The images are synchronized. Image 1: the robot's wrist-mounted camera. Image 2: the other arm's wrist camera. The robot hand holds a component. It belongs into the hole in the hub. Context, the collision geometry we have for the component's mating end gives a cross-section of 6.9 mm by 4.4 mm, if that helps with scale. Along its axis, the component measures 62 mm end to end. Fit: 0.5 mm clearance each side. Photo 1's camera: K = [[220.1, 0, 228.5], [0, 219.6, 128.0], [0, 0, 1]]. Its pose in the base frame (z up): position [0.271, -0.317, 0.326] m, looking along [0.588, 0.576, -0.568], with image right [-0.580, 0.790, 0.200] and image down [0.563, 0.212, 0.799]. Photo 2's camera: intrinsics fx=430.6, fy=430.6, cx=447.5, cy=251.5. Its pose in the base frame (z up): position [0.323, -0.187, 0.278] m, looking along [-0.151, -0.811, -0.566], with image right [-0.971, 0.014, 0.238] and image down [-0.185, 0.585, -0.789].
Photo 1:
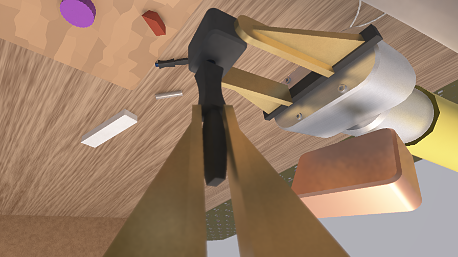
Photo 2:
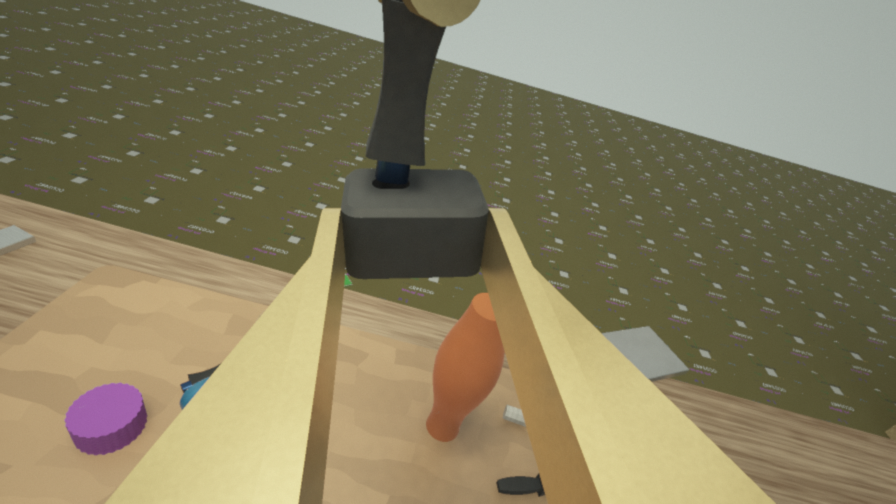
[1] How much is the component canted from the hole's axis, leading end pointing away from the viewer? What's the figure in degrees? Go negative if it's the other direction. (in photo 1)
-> 9

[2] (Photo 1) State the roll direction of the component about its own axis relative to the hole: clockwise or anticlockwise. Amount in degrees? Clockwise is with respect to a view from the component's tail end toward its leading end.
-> 0 deg

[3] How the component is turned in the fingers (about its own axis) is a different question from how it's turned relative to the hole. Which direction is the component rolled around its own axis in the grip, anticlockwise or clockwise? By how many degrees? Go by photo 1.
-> Clockwise, 24 deg

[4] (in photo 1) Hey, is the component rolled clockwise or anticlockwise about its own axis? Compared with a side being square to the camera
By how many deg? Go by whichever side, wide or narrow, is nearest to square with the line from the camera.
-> Clockwise, 29 deg

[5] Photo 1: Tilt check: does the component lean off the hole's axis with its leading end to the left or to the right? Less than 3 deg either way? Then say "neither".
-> neither
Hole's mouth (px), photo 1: (209, 65)
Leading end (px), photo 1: (208, 65)
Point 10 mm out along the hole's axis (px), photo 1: (210, 80)
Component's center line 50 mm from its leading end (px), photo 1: (213, 151)
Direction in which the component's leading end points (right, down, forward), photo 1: [-0.10, -0.80, 0.59]
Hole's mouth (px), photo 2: (391, 183)
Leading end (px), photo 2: (391, 179)
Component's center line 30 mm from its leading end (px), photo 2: (413, 19)
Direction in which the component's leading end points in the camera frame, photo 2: [-0.19, 0.85, 0.49]
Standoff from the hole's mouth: 1 mm
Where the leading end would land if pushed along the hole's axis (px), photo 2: (391, 182)
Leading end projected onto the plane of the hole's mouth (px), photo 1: (208, 64)
